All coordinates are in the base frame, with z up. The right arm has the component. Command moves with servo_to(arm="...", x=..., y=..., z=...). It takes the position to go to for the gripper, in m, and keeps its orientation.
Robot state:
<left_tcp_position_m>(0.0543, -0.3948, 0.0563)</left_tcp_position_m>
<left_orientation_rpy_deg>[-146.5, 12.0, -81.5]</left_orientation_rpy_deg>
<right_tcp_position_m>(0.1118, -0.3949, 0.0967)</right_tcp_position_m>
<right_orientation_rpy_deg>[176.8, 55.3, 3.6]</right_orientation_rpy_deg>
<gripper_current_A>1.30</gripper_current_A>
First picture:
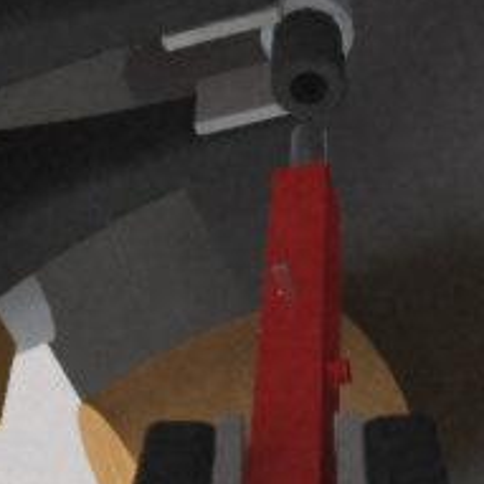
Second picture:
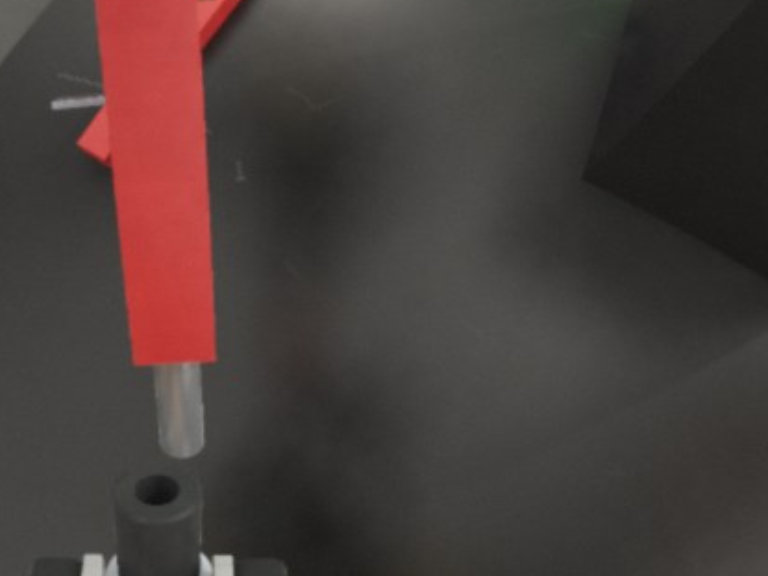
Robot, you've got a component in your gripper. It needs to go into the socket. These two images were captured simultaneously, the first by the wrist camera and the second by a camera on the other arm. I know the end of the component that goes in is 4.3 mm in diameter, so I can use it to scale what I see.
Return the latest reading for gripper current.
1.30 A
